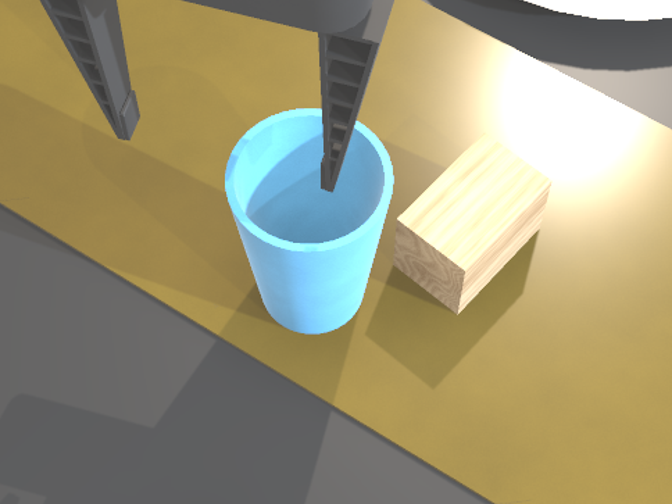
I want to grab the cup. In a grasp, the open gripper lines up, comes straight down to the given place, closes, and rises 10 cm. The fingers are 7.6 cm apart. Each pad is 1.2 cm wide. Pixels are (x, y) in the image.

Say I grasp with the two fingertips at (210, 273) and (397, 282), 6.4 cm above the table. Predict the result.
It slips out as the fingers close.
